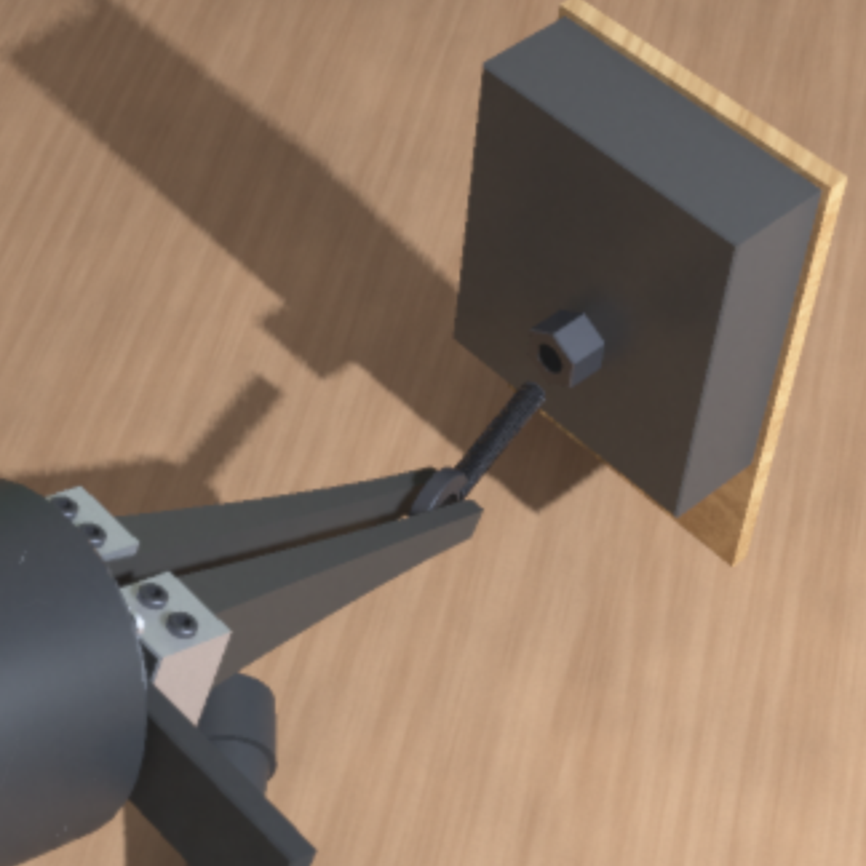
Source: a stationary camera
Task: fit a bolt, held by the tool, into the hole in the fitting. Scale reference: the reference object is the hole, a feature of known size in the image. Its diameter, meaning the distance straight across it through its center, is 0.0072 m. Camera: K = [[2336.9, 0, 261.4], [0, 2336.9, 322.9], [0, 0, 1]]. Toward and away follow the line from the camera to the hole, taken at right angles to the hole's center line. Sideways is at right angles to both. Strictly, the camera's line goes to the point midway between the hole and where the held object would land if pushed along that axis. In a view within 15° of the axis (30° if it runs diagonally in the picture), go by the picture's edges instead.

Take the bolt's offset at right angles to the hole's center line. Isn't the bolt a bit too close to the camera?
Yes

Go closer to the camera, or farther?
Farther.

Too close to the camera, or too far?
Too close.

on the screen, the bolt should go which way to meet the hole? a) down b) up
b

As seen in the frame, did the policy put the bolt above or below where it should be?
Below

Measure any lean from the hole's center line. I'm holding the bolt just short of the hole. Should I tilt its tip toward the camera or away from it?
Toward the camera.

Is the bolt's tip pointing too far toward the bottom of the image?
No
